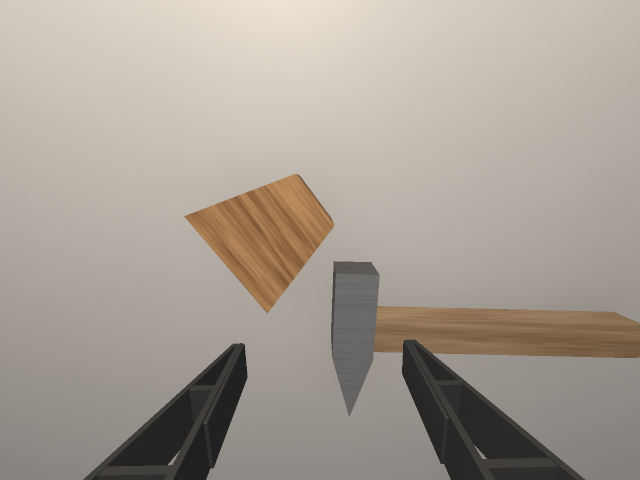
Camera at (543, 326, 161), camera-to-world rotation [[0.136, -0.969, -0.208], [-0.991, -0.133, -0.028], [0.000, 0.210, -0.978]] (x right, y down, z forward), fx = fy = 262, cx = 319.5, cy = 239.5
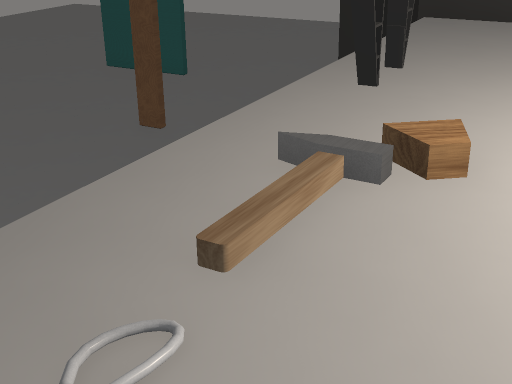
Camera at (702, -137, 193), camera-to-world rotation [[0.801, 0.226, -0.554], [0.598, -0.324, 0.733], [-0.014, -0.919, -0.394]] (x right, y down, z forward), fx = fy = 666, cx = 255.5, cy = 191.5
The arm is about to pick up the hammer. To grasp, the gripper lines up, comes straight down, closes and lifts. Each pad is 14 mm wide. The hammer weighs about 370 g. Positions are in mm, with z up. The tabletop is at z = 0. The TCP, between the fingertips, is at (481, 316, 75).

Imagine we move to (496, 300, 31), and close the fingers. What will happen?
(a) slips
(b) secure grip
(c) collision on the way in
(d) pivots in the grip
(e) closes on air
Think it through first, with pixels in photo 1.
Open fingertips: (302, 282) and (412, 280)
Their height above the table: 31 mm
Way in: clear.
Between the pads: nothing. They close 7 mm short of it.
Answer: e

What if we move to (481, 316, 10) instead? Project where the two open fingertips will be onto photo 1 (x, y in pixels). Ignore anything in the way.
(275, 290) and (369, 288)

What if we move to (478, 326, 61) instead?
(230, 341) and (367, 338)
